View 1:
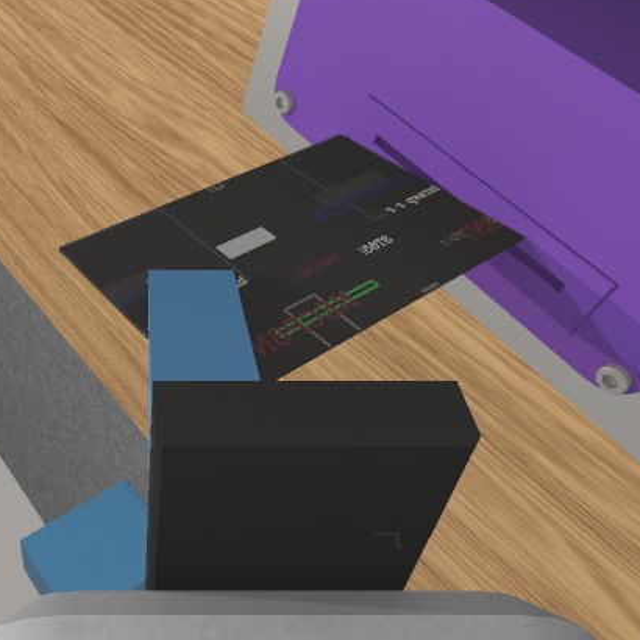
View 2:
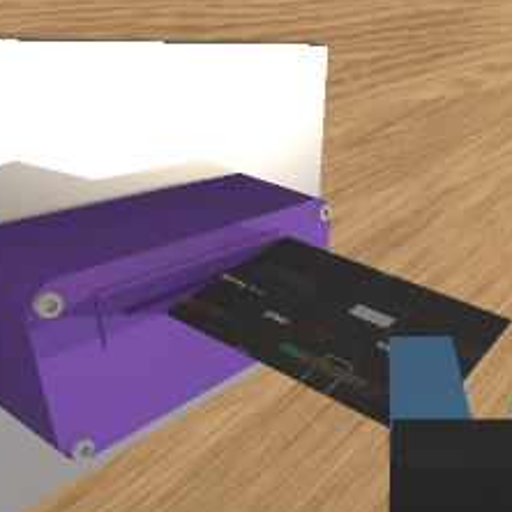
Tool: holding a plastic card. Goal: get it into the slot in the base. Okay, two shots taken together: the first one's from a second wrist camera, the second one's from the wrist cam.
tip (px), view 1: x=423, y=181
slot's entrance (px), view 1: x=460, y=209
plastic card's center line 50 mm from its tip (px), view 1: x=269, y=254
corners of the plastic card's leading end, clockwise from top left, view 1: x=344, y=135, x=519, y=232, x=517, y=236, x=344, y=138
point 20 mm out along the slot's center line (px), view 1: x=403, y=238
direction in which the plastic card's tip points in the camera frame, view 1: [0.82, -0.38, 0.42]
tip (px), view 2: x=231, y=271
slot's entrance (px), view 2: x=204, y=282
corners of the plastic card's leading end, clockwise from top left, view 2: x=168, y=308, x=283, y=237, x=283, y=239, x=169, y=311
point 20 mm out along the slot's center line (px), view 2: x=251, y=304
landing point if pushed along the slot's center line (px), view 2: x=230, y=270
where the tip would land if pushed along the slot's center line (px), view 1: x=424, y=181
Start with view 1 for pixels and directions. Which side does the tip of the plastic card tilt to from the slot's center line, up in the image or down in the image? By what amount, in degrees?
0 deg
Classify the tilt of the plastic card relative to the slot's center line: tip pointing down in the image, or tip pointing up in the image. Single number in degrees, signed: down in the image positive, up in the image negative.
0
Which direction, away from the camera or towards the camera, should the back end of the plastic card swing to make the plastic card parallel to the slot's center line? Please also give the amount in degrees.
0 deg
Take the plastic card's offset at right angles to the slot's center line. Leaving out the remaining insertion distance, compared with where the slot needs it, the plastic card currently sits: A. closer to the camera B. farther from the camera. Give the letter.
B
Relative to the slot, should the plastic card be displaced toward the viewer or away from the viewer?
Toward the viewer
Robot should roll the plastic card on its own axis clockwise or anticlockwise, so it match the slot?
clockwise
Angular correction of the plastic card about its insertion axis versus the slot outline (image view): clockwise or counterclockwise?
clockwise
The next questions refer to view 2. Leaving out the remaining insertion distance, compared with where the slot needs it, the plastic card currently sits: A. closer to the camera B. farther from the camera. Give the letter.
B
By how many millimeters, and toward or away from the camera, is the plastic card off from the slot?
9 mm away from the camera.
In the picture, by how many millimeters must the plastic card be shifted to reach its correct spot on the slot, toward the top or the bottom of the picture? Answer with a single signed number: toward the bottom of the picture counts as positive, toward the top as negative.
+7 mm
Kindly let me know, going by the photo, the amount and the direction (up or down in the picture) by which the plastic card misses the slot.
Up, 7 mm
